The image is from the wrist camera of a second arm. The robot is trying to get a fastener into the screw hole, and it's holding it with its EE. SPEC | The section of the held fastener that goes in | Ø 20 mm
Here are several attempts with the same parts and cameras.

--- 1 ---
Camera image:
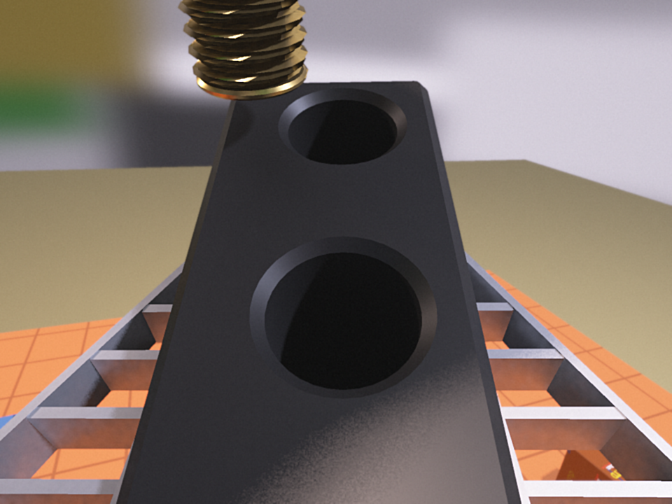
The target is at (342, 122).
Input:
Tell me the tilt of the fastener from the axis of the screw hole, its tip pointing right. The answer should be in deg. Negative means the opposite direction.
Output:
-2
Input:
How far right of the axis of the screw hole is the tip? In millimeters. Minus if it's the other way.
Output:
-15.5

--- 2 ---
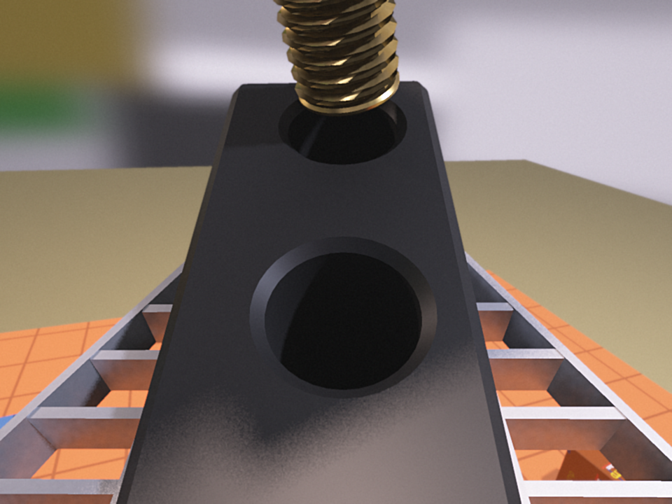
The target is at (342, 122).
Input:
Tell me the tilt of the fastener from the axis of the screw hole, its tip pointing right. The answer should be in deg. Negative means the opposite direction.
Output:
+9
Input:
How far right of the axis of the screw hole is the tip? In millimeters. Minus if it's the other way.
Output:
+1.2

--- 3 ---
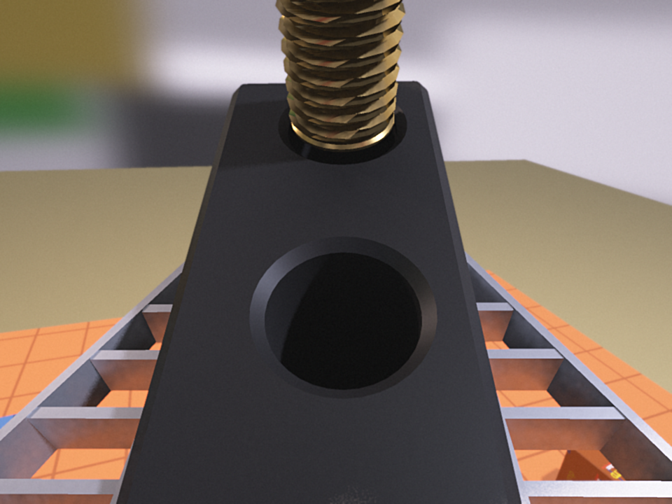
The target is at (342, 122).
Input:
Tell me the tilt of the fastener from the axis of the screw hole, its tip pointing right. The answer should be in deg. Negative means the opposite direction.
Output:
0
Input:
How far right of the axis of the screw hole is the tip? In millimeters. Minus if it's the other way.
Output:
0.0
